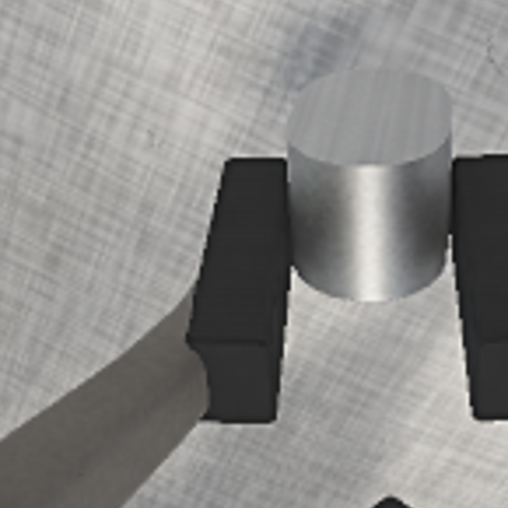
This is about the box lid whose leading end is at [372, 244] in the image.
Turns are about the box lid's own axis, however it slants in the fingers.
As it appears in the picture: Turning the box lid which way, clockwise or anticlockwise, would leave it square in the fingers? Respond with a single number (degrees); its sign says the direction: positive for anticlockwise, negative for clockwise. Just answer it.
7

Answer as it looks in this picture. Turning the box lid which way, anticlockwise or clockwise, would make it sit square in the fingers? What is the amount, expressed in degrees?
7° anticlockwise

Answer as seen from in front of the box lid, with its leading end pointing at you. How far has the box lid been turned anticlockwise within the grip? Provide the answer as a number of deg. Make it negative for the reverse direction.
7
